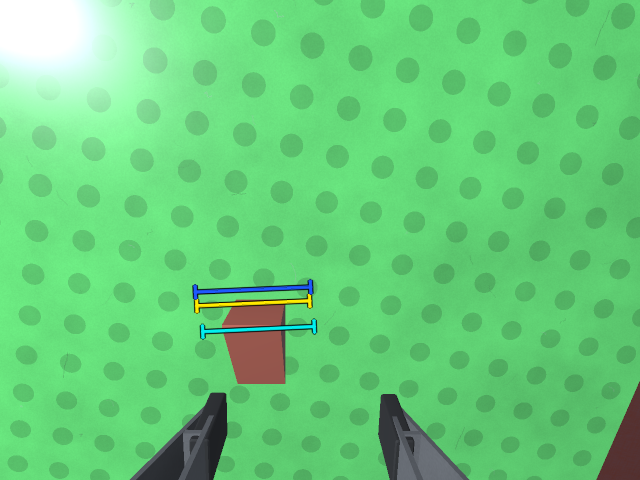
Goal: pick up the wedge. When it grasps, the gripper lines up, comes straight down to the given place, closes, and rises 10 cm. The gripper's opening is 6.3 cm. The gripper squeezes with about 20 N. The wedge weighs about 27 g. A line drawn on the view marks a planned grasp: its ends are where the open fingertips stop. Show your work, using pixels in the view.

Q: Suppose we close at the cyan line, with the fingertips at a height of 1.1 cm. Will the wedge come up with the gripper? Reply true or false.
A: Open fingertips: (202, 331) and (314, 326)
Way in: clear.
The fingers overlap it by 2.2 cm from their tips.
Width at the pads: 2.9 cm
Once gripped, the pads press on it head-on.
Weight: about 27 g
Center of mass: (258, 339), 0.6 cm horizontally from the middle of where it's gripped
The pads can hold that.
Answer: true
